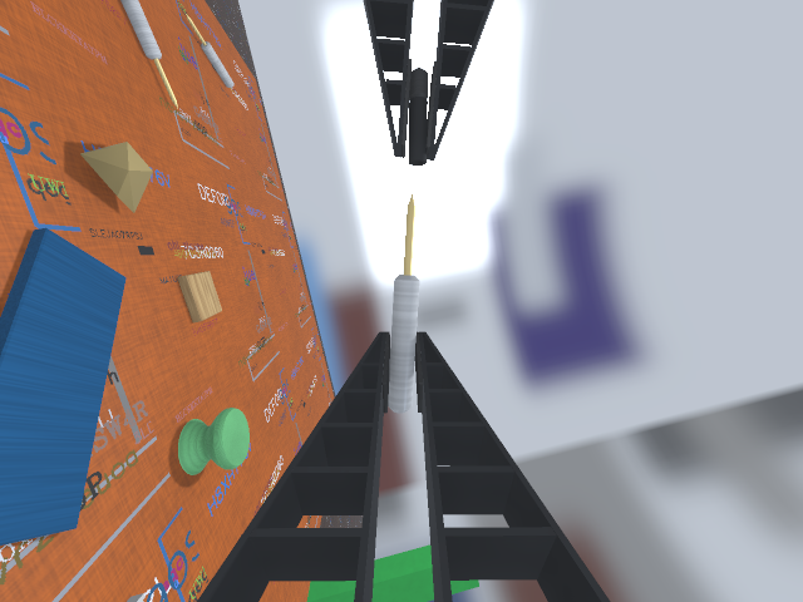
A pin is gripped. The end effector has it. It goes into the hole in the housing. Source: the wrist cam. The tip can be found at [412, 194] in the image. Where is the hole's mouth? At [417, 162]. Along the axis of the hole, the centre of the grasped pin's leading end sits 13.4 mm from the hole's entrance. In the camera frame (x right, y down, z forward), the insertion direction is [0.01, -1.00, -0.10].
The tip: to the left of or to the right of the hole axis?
Left
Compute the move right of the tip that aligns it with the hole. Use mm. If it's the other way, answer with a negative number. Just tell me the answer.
+2
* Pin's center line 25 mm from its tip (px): [408, 257]
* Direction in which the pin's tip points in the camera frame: [0.06, -0.99, -0.09]
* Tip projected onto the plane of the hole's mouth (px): [412, 159]
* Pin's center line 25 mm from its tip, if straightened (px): [411, 257]
